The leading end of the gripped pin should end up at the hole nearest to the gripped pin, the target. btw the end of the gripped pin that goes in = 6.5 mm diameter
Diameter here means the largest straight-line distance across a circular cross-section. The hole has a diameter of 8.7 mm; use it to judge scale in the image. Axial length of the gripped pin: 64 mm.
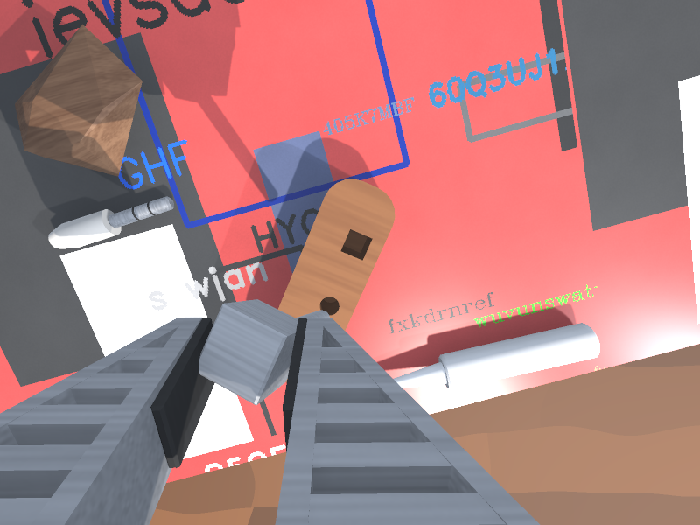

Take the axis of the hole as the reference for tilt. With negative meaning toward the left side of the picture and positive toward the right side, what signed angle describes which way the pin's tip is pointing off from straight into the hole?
+13°
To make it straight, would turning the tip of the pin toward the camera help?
Yes
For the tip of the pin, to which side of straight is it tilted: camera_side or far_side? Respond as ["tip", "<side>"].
["tip", "far_side"]
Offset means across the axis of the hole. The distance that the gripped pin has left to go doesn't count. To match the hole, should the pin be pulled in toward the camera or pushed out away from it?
Pushed out
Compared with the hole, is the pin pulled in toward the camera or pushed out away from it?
Pulled in
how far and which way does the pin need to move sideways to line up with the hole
2.6 mm right
